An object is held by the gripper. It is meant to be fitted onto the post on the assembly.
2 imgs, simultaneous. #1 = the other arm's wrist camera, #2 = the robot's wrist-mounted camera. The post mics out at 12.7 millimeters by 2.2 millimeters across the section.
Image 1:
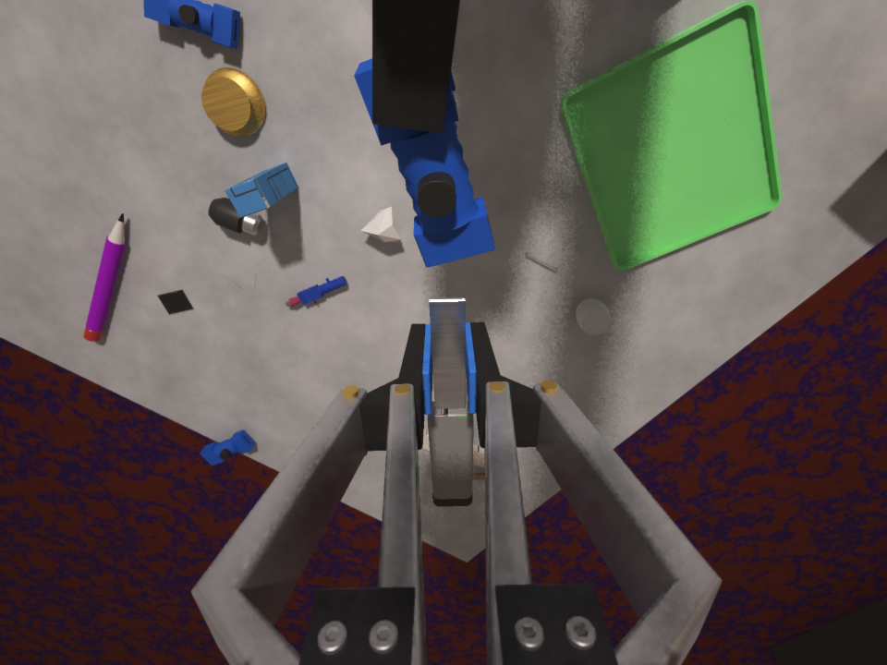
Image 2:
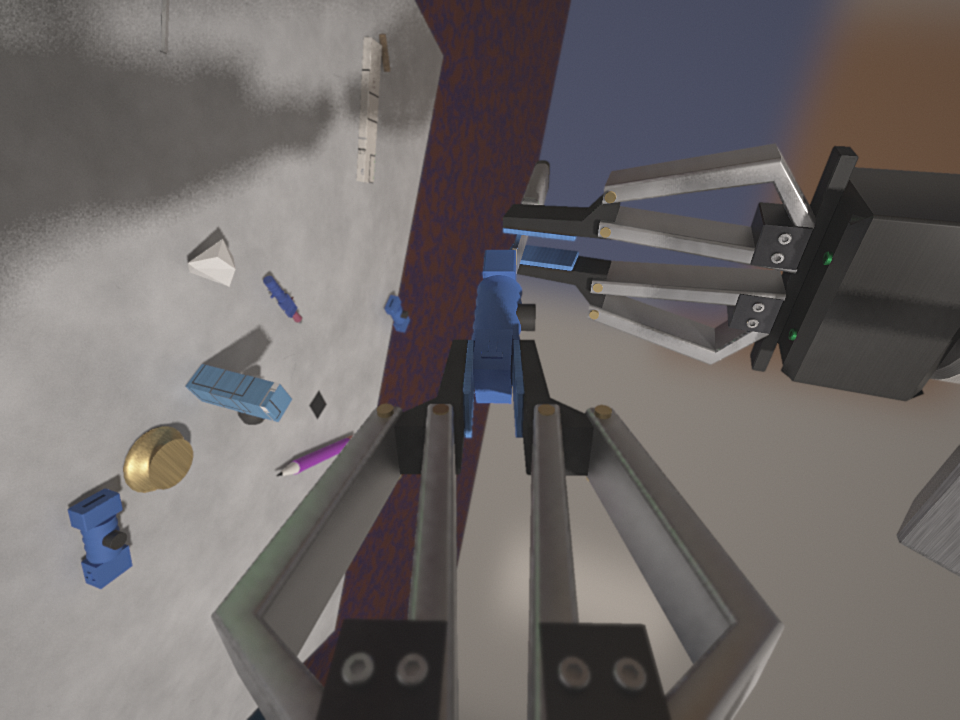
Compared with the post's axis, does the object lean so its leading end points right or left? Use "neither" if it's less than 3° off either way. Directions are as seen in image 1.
Right

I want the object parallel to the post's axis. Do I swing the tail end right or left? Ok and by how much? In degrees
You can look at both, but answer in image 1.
Right, 15.0°

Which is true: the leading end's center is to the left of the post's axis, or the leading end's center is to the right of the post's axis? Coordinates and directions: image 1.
Right

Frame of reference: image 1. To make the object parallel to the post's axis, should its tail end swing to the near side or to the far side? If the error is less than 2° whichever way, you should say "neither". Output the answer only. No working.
Far side

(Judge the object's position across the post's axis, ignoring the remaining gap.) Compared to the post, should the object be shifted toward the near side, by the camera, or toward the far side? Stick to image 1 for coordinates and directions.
Toward the near side, 3.0 mm.

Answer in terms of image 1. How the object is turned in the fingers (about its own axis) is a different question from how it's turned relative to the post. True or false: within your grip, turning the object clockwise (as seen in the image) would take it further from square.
False

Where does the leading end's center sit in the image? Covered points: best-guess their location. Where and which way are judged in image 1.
[459, 249]

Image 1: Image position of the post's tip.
[447, 298]

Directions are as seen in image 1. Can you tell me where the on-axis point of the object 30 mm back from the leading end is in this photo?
[431, 163]

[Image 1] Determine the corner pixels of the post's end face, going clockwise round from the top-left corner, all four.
[429, 297], [465, 296], [465, 299], [429, 300]

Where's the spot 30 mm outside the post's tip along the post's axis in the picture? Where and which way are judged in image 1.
[445, 216]

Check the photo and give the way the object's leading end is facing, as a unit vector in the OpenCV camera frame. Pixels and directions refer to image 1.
[0.29, 0.70, 0.66]

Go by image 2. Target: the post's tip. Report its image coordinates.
[514, 261]

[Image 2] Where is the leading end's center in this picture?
[501, 270]

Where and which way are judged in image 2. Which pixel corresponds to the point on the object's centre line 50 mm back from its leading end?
[494, 368]

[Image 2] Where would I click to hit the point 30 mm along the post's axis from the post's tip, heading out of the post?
[503, 296]

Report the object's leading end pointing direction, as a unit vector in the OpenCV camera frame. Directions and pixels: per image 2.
[0.08, -0.80, 0.59]

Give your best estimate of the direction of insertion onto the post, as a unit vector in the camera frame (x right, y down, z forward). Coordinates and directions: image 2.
[0.20, -0.61, 0.76]

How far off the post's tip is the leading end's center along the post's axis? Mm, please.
17.3 mm

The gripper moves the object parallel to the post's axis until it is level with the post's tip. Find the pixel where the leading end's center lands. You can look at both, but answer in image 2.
[507, 252]

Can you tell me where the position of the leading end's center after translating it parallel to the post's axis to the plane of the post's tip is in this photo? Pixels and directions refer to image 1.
[459, 293]

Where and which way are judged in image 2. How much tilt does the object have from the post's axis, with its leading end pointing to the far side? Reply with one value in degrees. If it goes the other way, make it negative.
-12.8

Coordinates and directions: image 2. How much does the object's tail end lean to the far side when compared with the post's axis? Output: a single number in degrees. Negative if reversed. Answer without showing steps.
12.8

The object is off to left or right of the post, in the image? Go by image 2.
Left

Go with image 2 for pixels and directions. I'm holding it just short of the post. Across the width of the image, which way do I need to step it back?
To the right.

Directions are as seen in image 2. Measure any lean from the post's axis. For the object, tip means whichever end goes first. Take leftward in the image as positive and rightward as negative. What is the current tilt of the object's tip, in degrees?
10.5°

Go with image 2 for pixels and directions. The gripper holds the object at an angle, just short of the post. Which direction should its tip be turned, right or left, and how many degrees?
Right, 10.5 degrees
